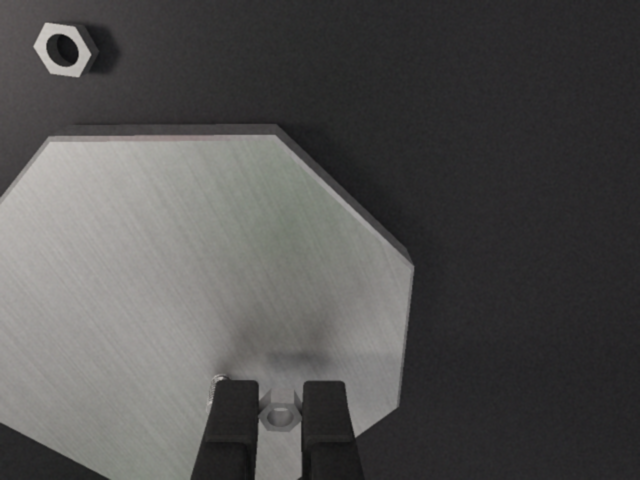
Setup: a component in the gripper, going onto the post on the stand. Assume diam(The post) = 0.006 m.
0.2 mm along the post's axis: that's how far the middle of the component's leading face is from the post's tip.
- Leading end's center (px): [280, 401]
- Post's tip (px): [217, 409]
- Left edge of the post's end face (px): [205, 408]
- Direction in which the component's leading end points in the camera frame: [-0.05, -0.45, 0.89]
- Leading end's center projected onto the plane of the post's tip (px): [280, 401]
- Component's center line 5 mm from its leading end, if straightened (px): [280, 417]
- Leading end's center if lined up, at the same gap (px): [217, 410]

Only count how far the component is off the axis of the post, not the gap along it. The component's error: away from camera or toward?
Toward the camera.

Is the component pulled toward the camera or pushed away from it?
pulled

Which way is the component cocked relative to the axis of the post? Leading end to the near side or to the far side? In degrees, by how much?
0.0°
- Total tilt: 0.0°
